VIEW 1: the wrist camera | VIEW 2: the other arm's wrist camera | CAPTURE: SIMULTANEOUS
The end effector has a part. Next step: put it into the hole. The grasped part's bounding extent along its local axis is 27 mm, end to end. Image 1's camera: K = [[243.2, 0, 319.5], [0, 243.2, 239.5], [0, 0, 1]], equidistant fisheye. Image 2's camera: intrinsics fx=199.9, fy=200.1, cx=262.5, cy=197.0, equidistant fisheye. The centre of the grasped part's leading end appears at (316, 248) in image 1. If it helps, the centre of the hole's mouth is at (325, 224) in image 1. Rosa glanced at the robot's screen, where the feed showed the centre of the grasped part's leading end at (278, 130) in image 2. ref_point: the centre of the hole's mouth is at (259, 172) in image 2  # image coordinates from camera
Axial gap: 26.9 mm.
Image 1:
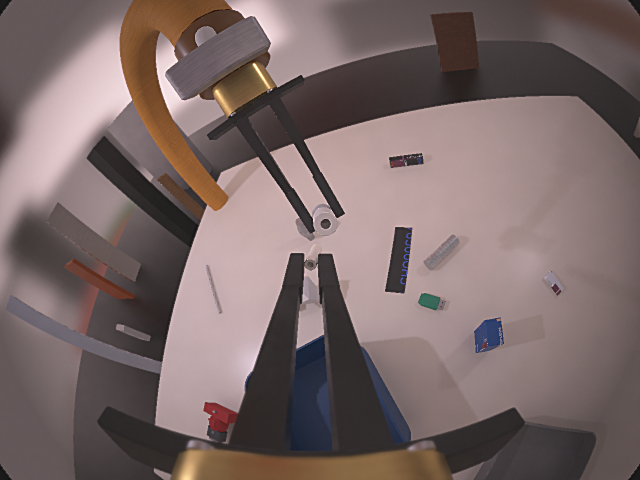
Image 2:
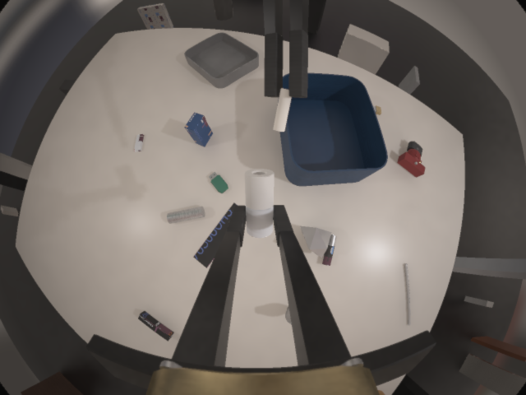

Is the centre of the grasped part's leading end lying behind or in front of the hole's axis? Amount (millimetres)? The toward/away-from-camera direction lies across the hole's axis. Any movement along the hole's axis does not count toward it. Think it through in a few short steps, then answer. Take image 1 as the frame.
Image 1: tip at (316, 248), hole at (325, 224)
Image 2: tip at (278, 130), hole at (259, 172)
Let g be the gap along the axis, d the offset away from image 1's camera, and s the offset to the right in image 1
s ≈ -10.1 mm
In image 1 it looks 14.5 mm out along the axis: 0.25 g + 0.96 d + 0.1 s = 14.5
In image 2 it looks 27.3 mm out along the axis: 0.96 g + 0.27 d + 0.09 s = 27.3
Solving: g = 26.8 mm, d = 9.2 mm
Answer: Behind, 9.2 mm
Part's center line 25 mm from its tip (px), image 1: (310, 263)
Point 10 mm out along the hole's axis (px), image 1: (326, 227)
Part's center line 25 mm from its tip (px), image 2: (286, 92)
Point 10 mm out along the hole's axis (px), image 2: (259, 157)
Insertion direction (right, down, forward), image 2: [0.00, 0.92, 0.40]
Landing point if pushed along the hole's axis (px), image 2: (277, 170)
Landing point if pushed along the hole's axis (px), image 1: (315, 237)
